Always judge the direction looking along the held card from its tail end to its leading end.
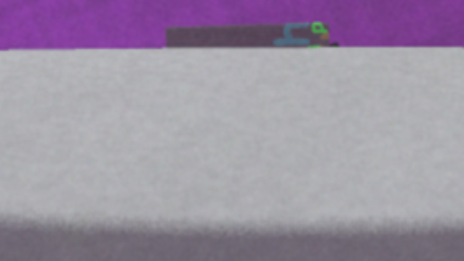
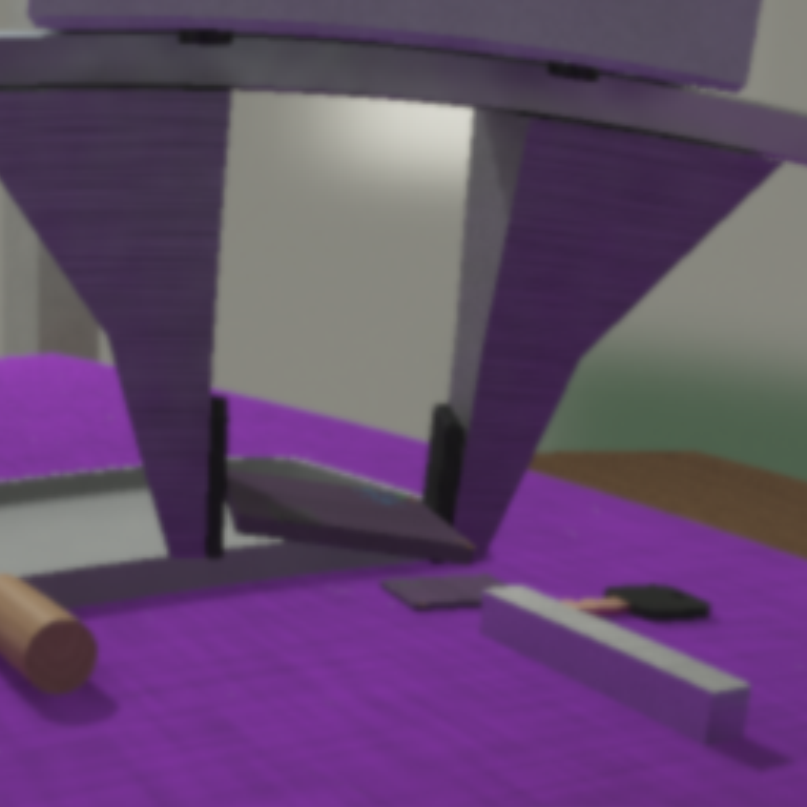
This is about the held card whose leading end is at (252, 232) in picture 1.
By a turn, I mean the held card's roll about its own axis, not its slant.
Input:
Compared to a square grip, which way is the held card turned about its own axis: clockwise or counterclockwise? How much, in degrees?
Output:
counterclockwise, 7°
